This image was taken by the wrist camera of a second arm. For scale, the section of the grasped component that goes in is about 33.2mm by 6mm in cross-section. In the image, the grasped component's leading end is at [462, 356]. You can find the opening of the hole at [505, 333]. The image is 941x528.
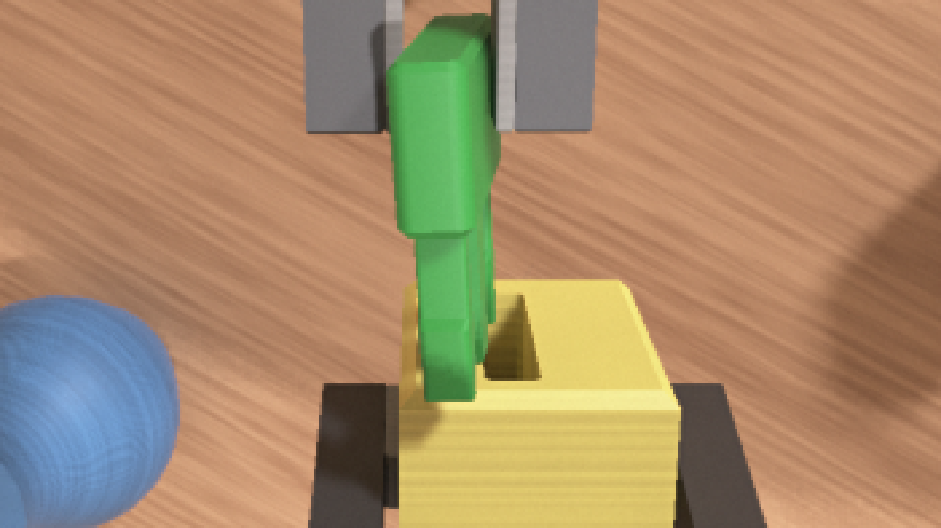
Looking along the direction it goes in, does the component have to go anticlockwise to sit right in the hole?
Yes
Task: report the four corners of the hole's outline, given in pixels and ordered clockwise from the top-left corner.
[474, 292], [523, 292], [542, 380], [484, 380]
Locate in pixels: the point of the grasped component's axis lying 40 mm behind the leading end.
[445, 41]
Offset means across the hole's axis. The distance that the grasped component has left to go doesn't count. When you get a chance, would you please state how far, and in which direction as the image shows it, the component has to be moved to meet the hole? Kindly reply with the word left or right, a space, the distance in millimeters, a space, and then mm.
right 5.6 mm
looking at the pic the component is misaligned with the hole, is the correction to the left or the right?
to the right
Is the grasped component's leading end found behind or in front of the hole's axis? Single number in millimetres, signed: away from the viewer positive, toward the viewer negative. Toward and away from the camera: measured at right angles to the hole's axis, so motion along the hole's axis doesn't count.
-14.3
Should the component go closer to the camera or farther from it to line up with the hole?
Farther
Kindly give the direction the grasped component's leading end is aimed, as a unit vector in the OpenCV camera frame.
[0.06, 0.94, 0.34]
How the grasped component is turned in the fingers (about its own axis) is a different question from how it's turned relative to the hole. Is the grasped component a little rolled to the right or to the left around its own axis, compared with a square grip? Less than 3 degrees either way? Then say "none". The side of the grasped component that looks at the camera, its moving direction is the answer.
left
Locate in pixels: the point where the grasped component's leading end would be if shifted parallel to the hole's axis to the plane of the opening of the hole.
[462, 371]
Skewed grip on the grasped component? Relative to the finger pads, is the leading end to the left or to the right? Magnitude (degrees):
right, 4 degrees
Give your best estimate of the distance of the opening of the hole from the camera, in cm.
19.6 cm
